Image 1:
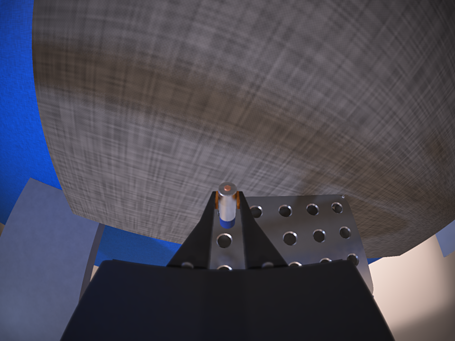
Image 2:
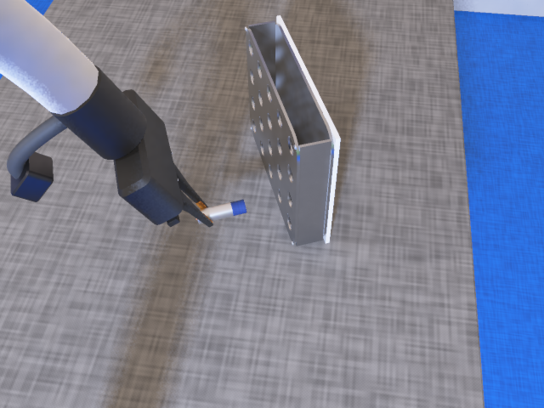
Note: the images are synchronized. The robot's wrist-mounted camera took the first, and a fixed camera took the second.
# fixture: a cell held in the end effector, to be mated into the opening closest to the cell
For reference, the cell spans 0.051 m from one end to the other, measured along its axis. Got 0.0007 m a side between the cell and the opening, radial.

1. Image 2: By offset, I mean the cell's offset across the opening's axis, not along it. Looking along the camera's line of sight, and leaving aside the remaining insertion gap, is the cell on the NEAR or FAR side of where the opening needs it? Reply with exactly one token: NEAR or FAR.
FAR

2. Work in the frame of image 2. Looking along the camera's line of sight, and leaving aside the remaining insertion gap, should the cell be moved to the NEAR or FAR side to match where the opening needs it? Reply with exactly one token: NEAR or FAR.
NEAR

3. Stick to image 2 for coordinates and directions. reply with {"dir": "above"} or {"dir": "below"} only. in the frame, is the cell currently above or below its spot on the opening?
{"dir": "above"}

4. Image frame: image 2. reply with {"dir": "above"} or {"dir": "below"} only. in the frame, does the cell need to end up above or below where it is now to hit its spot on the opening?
{"dir": "below"}

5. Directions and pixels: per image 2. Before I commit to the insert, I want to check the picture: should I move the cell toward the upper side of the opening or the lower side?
Move it toward the lower side in the picture.
